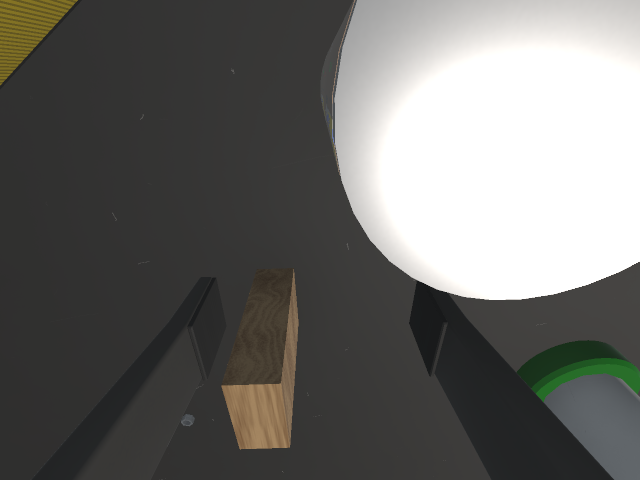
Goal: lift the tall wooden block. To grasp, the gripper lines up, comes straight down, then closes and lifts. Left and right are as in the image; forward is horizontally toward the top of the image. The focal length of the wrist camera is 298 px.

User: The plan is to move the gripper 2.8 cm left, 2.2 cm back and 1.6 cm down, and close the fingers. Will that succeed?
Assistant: No.
